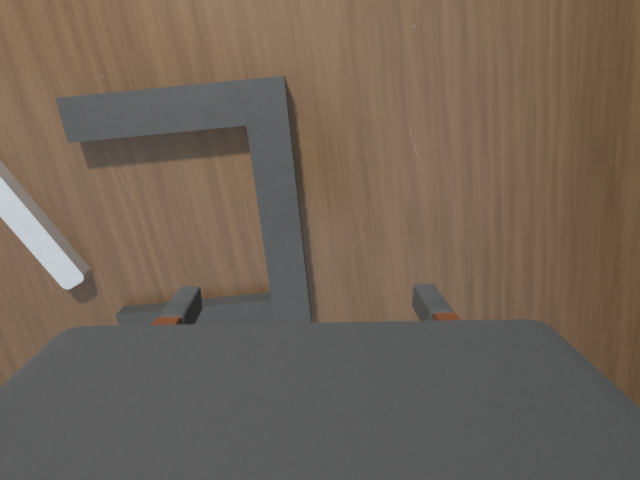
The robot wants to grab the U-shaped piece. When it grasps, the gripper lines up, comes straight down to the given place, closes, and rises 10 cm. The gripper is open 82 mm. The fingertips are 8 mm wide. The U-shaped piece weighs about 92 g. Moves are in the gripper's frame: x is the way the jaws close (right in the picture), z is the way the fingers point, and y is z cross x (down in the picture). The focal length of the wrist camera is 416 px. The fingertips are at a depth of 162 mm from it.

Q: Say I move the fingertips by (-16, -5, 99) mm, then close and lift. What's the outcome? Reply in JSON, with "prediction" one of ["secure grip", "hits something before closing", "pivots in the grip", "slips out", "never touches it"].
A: {"prediction": "secure grip"}

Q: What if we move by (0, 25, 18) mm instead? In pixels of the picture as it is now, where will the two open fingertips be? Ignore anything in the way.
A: (216, 331) and (399, 328)

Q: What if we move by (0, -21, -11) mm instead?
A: (188, 257) and (424, 255)
